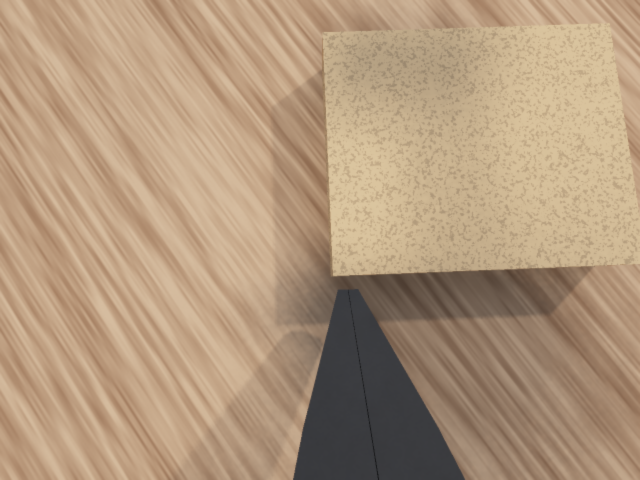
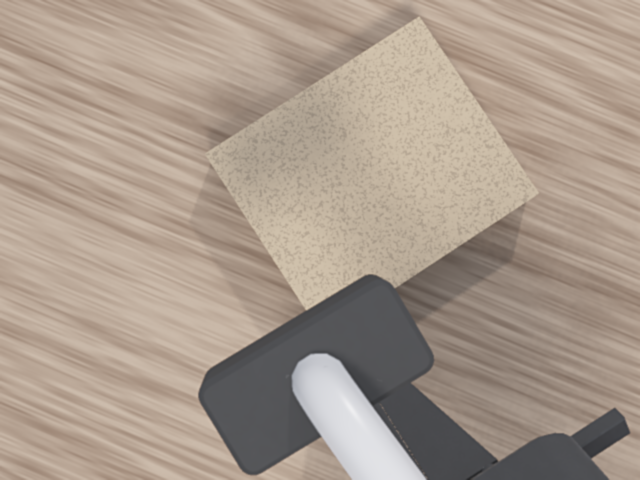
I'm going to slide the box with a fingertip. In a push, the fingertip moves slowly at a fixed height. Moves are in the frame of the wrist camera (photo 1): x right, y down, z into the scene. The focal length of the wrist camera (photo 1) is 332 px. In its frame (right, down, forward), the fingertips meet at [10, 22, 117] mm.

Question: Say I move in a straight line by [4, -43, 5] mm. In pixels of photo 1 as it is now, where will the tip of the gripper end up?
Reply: [356, 182]

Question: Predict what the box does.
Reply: It slides, and turns clockwise by about 20° (seen from above).
